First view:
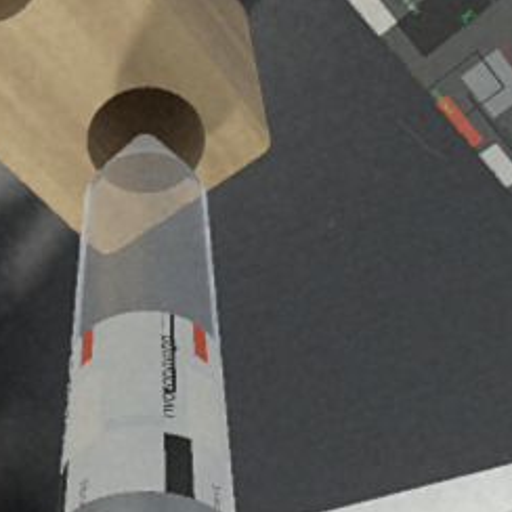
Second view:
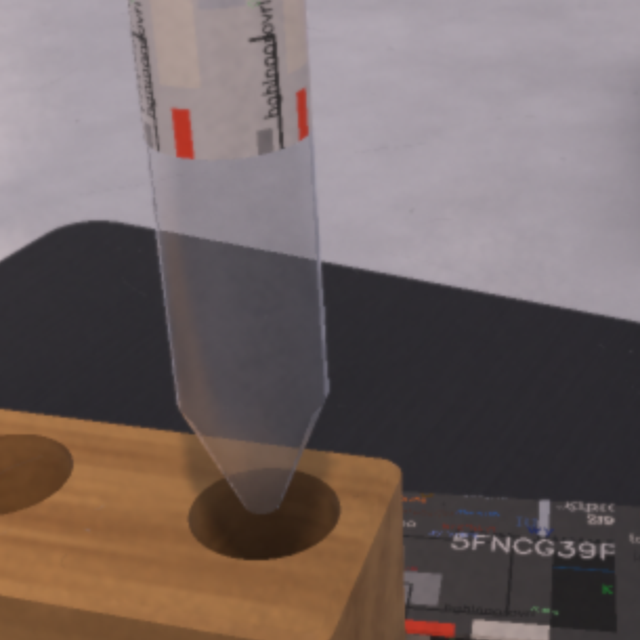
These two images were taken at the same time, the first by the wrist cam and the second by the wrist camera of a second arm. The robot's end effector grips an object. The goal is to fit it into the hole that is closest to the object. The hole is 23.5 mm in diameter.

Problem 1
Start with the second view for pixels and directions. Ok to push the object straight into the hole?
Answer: Yes. It's lined up and straight, so slide it straight in.
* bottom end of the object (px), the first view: (145, 147)
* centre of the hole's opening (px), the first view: (145, 142)
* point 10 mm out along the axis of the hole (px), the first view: (145, 171)
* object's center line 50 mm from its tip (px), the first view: (145, 320)
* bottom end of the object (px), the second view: (262, 503)
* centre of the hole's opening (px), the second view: (264, 511)
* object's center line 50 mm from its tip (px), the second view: (235, 200)
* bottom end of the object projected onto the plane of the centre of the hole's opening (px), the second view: (263, 511)
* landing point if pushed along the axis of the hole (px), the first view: (145, 142)
